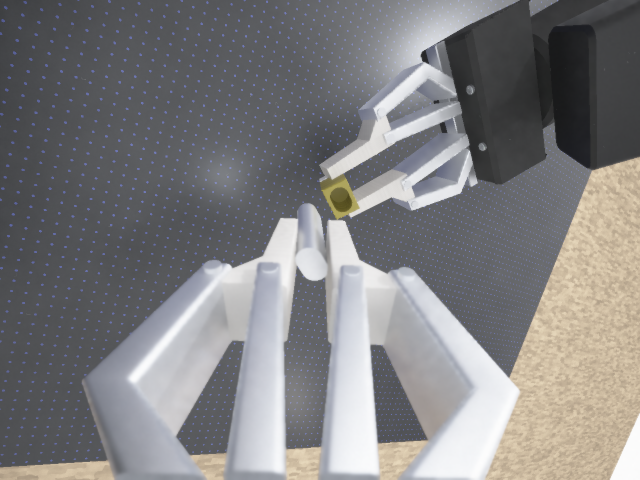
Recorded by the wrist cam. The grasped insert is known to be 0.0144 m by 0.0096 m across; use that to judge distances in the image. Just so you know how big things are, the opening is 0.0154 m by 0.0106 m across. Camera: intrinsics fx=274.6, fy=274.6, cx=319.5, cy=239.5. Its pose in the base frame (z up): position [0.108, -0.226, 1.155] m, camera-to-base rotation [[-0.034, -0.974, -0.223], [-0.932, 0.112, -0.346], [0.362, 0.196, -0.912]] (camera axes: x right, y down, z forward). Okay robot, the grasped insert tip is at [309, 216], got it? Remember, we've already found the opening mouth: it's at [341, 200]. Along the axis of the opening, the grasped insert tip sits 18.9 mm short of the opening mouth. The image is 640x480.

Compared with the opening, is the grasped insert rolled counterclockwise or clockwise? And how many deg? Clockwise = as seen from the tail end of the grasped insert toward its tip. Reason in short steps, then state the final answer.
Across its tip, its midline runs from [301, 220] to [317, 212]
Matched to the opening, that would run from [301, 220] to [317, 212]
So it's rolled about 0°
Answer: 0°
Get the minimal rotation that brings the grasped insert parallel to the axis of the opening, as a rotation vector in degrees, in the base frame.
[0, 0, 0]
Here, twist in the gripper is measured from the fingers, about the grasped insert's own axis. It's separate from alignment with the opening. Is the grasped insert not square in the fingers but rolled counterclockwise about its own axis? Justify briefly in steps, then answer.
Across its tip, its midline runs from [301, 220] to [317, 212]
Square in the fingers, that would run from [299, 215] to [318, 216]
So it's rolled about 30° counterclockwise
Answer: yes
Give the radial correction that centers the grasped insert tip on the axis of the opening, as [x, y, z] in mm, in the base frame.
[1.4, -17.5, 6.2]
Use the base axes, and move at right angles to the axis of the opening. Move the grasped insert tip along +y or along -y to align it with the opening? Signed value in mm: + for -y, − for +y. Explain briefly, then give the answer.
Move right ≈ 18.5 mm, along [0.18, -0.92, 0.36]
Move to the far side ≈ 2.1 mm, along [-0.95, -0.25, -0.17]
y: 18.5 × -0.92 + 2.1 × -0.25 = -17.5 mm
Answer: 17.5
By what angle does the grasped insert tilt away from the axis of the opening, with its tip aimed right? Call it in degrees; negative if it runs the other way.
0
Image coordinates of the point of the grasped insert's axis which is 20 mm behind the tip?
[310, 233]
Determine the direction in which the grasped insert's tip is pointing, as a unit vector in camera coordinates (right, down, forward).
[-0.06, -0.45, 0.89]
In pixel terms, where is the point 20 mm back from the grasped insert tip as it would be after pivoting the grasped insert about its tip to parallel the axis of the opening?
[310, 233]
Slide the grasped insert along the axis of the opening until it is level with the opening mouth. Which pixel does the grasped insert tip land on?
[308, 203]
